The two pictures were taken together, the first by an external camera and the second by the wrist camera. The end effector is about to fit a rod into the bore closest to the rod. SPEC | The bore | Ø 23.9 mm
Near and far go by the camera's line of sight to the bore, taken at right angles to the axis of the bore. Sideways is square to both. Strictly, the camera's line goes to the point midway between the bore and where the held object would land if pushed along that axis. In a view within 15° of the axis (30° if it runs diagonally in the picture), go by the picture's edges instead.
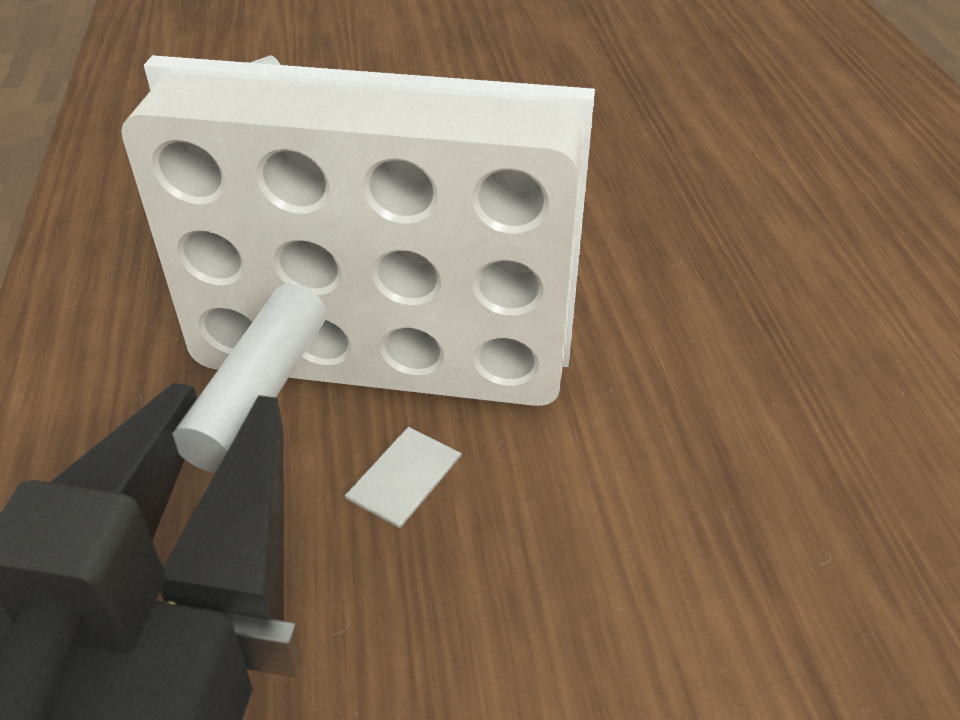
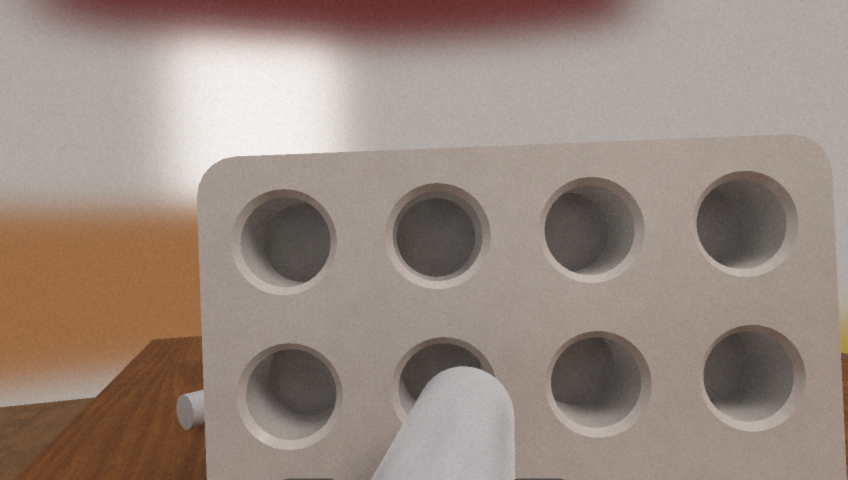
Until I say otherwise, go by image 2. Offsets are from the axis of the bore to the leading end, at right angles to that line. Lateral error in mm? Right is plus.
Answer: 4 mm
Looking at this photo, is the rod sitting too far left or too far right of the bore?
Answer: It's sitting too far right.
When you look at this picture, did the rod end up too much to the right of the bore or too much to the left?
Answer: right
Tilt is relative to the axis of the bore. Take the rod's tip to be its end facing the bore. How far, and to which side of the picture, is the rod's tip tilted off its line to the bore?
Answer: 8.6° to the right
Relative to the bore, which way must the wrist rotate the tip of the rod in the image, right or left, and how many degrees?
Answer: Left, 8.6 degrees
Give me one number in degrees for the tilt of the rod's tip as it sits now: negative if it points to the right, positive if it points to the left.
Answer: -8.6°
